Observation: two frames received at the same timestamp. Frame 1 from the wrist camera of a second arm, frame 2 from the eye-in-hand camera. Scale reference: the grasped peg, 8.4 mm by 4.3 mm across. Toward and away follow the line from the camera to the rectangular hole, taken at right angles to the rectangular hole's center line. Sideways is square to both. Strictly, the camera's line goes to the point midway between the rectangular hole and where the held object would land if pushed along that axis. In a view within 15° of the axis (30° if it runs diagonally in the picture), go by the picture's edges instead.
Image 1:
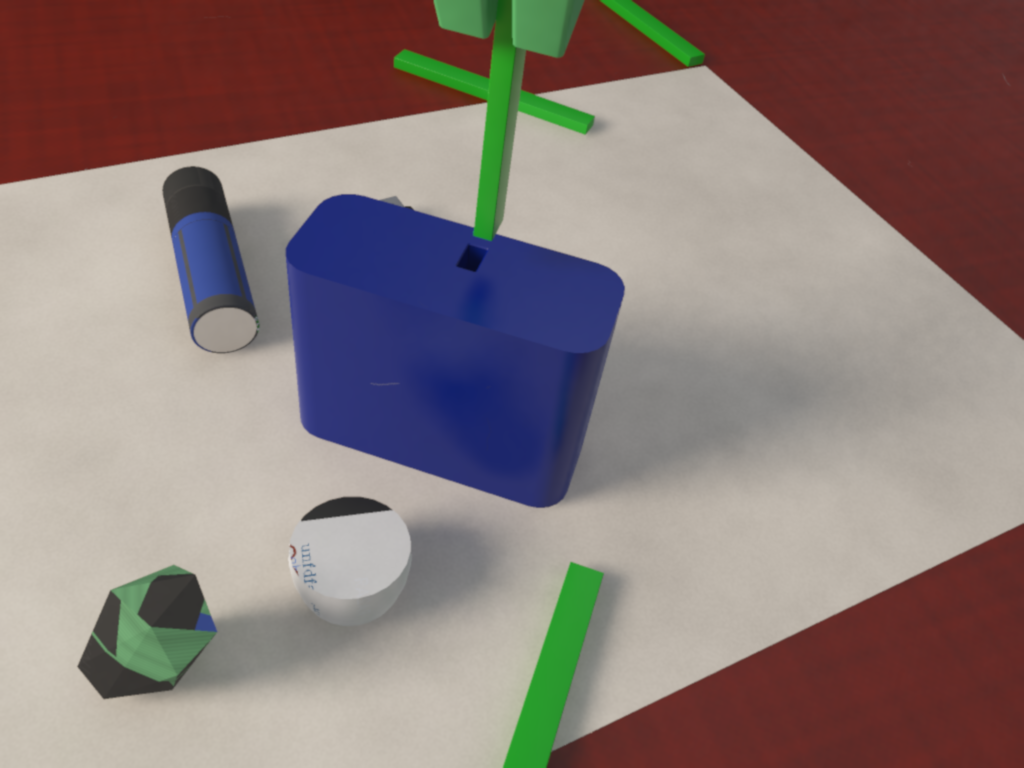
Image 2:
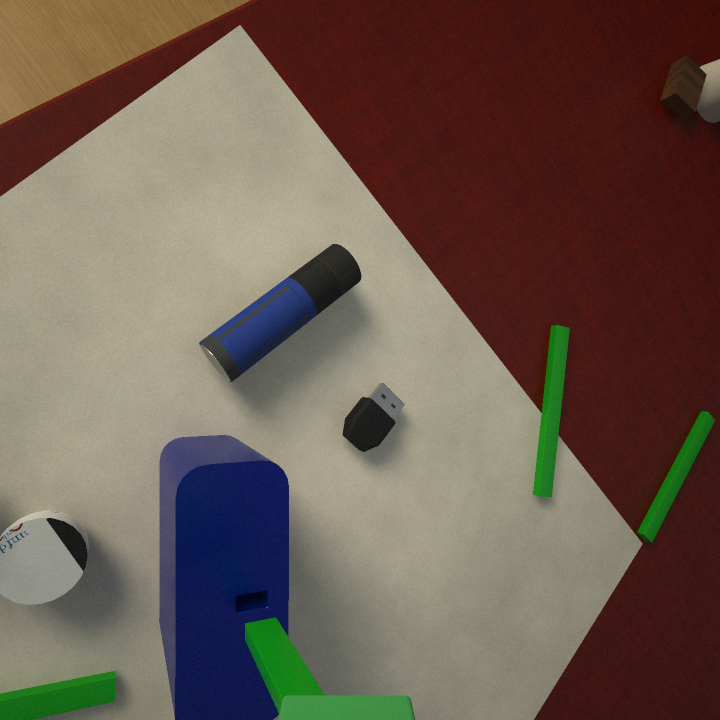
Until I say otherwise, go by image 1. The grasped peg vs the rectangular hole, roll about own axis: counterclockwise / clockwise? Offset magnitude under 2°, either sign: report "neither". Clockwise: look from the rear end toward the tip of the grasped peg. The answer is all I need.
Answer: neither
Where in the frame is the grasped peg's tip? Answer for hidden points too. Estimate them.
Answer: [488, 227]
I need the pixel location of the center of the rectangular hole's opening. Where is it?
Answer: [472, 257]
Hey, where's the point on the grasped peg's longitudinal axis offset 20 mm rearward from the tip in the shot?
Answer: [497, 148]
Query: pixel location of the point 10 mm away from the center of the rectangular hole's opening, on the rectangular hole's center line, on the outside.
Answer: [476, 221]
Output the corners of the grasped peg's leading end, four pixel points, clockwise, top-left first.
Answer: [485, 214], [503, 219], [492, 241], [473, 235]
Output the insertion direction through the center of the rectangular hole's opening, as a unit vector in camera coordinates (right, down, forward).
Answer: [-0.11, 0.67, 0.74]
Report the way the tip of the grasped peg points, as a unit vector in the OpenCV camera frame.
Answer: [-0.11, 0.67, 0.74]
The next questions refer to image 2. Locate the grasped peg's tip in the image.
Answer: [260, 628]
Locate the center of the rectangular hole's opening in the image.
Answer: [252, 602]
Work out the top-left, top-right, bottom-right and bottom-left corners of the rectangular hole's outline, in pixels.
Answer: [236, 596], [267, 591], [267, 607], [236, 613]
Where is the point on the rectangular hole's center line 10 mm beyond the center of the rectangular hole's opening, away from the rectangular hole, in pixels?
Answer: [261, 618]
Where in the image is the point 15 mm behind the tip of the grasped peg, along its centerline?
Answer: [276, 658]
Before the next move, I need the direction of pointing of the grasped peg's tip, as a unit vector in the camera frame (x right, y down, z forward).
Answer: [-0.40, 0.00, 0.92]
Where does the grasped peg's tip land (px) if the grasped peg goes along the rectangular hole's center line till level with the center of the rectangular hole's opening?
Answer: [252, 612]
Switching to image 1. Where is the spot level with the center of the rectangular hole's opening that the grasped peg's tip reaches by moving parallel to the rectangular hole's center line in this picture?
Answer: [484, 261]
